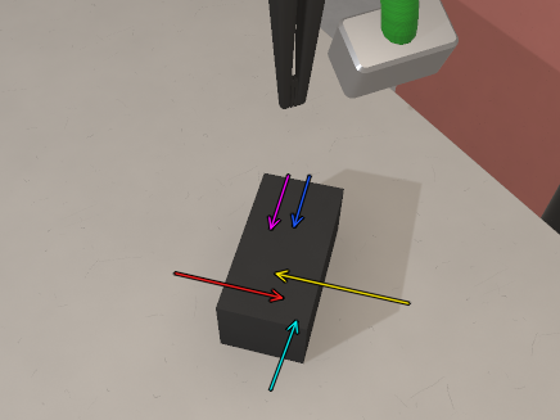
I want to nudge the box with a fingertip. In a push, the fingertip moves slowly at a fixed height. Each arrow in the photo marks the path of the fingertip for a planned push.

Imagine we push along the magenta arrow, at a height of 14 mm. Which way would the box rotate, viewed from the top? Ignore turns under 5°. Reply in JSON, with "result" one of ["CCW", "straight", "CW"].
{"result": "CCW"}
